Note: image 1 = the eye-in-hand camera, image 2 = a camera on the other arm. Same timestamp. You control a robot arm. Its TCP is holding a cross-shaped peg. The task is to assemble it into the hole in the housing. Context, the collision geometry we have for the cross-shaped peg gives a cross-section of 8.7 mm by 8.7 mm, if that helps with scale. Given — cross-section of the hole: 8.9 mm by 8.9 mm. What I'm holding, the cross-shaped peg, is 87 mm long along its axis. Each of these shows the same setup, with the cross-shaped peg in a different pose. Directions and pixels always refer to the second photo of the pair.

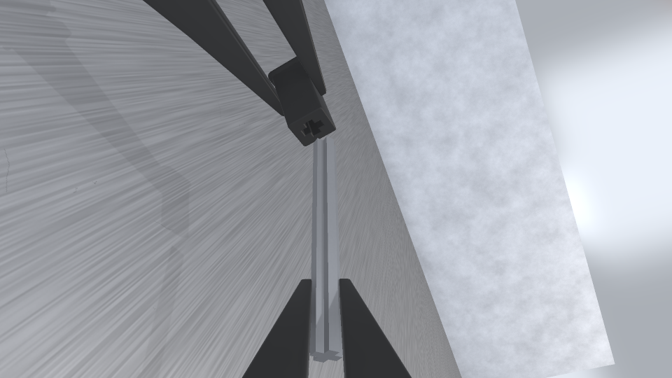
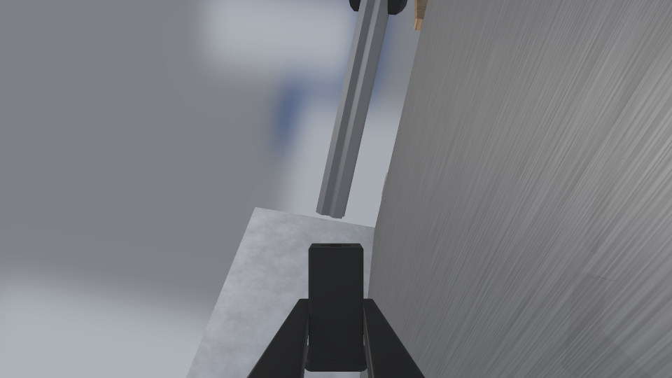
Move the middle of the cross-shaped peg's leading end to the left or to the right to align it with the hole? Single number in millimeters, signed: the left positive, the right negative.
-1.8
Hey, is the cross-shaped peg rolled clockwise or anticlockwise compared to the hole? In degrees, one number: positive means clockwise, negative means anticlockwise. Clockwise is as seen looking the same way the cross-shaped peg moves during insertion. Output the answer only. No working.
-34
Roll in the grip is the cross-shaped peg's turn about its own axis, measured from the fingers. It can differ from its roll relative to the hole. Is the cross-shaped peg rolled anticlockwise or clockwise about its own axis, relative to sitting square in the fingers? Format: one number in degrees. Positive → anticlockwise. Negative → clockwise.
-31
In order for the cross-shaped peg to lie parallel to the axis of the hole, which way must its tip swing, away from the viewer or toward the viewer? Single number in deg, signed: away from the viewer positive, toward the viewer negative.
-10
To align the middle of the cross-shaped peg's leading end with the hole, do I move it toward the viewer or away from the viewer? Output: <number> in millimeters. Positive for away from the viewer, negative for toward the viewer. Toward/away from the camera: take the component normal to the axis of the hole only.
-1.9
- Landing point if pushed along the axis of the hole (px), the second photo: [330, 244]

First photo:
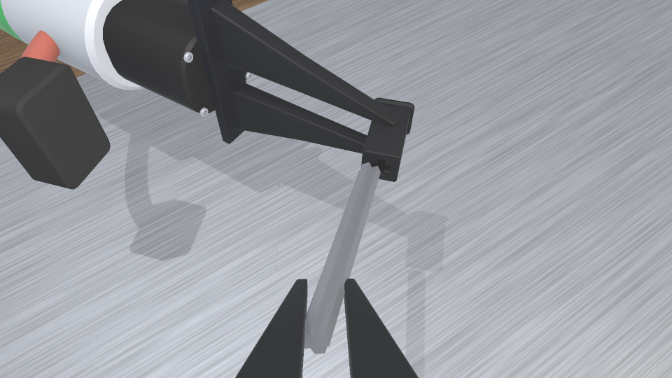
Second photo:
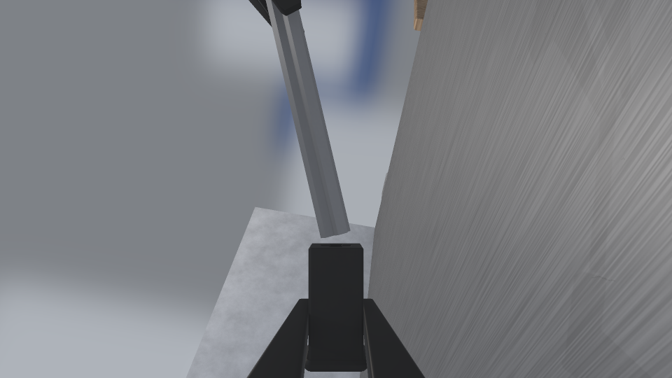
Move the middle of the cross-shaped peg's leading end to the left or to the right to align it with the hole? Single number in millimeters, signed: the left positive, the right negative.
-0.1
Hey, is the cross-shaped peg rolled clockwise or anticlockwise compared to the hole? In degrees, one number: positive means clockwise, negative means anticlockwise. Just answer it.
-31
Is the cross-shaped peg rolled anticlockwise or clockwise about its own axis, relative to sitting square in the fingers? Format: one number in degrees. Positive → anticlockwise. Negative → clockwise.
27
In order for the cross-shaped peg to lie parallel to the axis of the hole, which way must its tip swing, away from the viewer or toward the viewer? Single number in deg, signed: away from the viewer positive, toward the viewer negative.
-1
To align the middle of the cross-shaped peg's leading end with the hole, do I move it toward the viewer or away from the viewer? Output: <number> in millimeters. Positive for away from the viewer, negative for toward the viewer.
3.7
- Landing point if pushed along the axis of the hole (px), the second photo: [335, 246]

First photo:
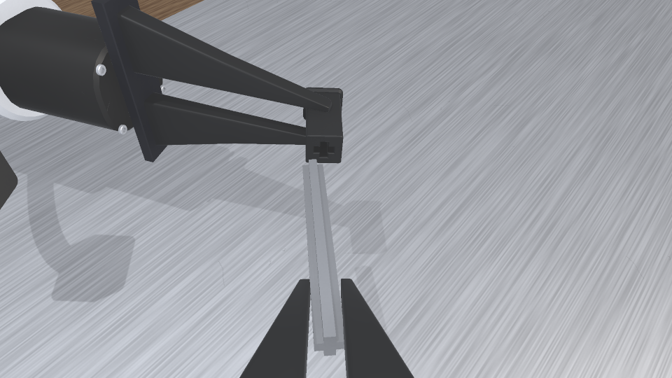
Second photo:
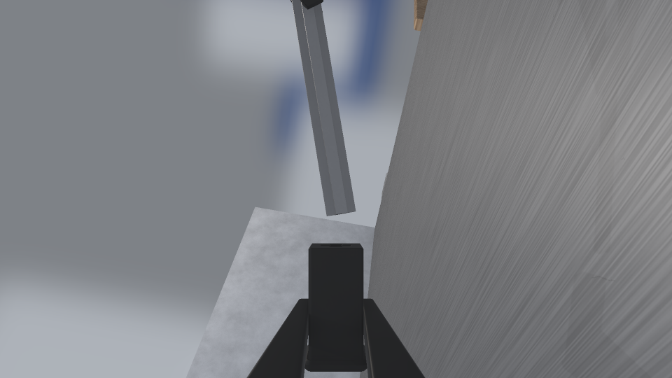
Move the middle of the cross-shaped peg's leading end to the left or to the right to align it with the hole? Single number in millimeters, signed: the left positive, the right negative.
1.6
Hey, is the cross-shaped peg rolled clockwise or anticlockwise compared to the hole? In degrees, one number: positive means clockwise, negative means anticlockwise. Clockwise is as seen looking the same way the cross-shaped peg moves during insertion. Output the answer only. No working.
-3
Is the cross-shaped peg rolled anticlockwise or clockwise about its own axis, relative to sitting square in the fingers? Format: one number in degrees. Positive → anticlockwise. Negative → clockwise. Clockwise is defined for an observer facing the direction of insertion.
0
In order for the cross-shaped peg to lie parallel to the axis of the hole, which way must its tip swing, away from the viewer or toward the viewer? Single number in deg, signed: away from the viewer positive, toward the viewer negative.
3
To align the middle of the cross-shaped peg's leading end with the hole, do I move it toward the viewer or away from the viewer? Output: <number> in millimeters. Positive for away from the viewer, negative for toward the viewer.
4.9
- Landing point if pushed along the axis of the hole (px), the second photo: [341, 246]

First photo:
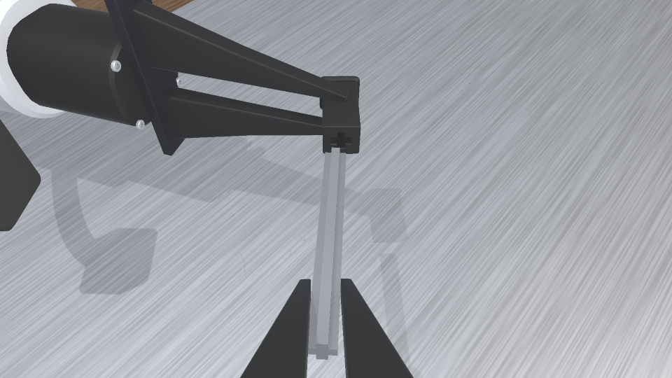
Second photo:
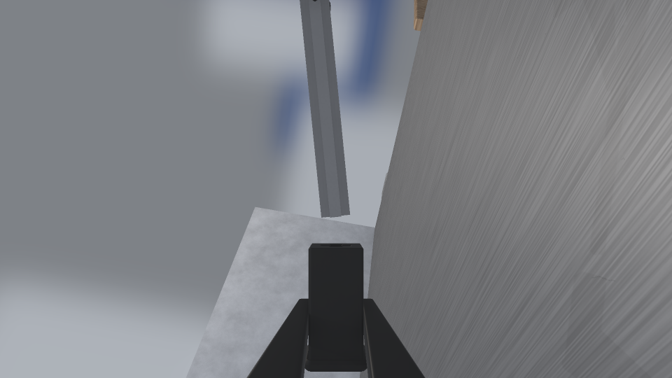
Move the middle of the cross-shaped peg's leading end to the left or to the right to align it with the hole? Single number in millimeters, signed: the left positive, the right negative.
-0.1
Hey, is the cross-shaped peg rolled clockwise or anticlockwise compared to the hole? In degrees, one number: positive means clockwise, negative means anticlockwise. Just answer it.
0
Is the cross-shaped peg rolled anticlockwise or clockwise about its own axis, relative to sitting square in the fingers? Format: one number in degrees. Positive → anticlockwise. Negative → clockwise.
0
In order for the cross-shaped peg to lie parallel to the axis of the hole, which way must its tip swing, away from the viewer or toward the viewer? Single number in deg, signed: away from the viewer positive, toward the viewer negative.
-4
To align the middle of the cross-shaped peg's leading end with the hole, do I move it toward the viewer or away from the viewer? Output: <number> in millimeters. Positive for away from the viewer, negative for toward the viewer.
2.7
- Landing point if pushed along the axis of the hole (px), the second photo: [335, 246]

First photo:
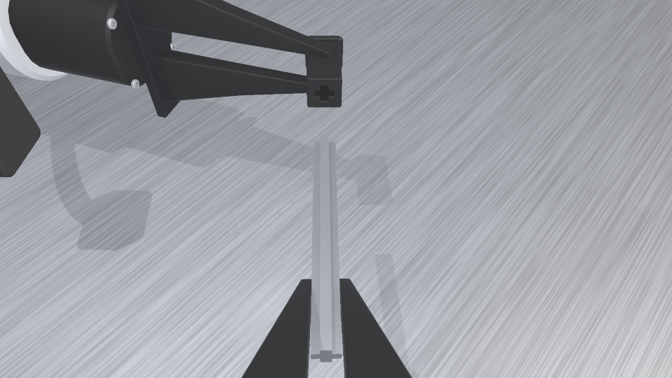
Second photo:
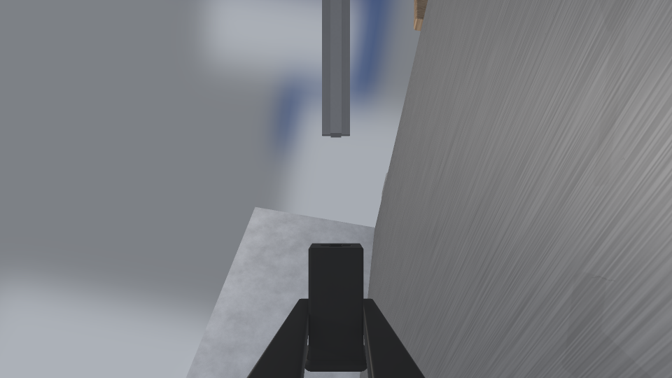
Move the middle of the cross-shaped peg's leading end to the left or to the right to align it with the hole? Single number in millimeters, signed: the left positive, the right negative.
0.0
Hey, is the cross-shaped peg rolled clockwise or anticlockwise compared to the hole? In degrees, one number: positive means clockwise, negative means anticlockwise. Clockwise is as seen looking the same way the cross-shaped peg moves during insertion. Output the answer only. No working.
0
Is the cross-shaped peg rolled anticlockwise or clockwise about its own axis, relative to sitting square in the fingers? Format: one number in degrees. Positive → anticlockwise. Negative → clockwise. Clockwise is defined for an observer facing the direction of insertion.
0
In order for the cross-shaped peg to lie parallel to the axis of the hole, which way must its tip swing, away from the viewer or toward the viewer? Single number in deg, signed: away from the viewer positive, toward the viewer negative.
0
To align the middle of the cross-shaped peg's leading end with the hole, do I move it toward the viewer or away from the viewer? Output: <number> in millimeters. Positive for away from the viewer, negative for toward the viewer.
0.0
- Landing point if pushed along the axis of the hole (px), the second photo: [335, 245]
